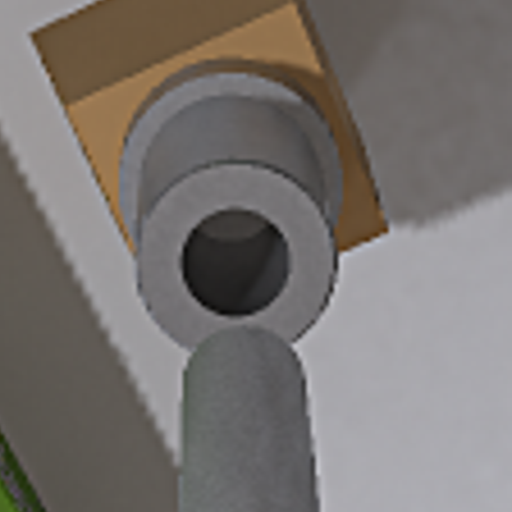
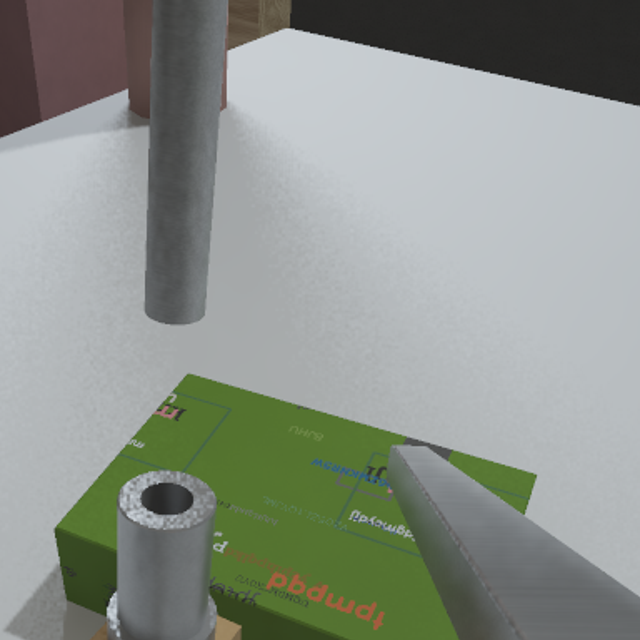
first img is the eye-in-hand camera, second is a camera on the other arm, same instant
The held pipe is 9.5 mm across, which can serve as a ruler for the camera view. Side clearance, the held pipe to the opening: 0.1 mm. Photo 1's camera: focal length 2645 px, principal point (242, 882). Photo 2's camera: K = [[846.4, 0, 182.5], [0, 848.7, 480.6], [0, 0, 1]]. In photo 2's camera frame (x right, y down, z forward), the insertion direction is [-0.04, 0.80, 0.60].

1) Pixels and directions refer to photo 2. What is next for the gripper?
It's lined up and straight, so push it straight in.
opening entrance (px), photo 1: (235, 263)
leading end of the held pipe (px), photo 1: (244, 386)
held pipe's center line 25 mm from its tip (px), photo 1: (248, 494)
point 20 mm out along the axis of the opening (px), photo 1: (240, 325)
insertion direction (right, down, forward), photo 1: [-0.02, -0.46, 0.89]
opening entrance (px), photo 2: (167, 498)
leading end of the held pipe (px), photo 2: (174, 311)
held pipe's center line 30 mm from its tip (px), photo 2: (185, 105)
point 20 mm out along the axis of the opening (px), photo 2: (171, 404)
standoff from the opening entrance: 36.9 mm
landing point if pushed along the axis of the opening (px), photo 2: (167, 498)
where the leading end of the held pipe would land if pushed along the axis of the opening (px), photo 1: (235, 263)
